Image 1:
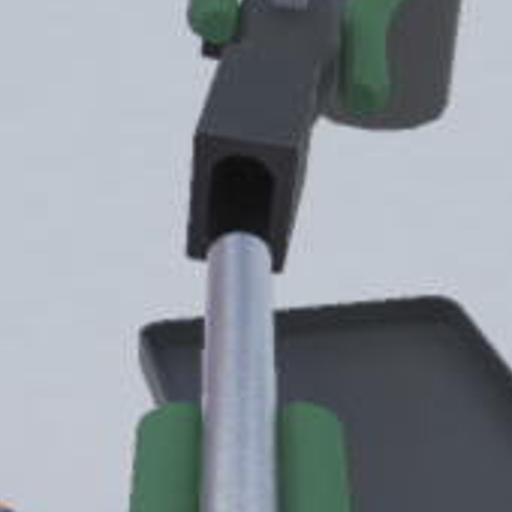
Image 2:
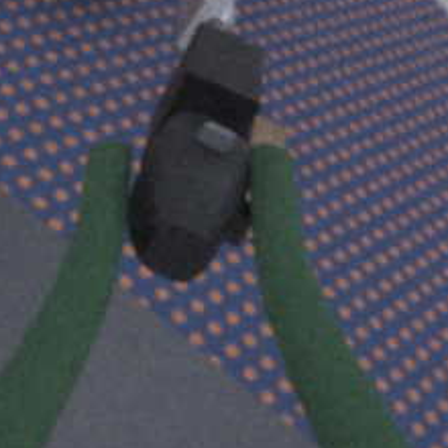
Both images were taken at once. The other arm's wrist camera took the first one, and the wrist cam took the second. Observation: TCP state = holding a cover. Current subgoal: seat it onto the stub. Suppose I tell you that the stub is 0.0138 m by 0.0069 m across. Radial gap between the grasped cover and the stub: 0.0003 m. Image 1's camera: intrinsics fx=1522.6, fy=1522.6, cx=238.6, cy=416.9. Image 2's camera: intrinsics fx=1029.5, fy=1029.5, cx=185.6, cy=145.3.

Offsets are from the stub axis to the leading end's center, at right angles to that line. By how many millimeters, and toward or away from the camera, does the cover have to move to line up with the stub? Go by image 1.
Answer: 1.5 mm away from the camera.
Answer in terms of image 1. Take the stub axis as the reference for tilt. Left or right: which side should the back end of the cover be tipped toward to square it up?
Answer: Left
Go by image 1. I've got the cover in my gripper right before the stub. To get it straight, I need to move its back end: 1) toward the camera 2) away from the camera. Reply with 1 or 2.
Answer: 2
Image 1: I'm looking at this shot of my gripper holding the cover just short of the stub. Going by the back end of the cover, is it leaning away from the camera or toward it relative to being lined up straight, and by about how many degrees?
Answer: Toward the camera, 7°
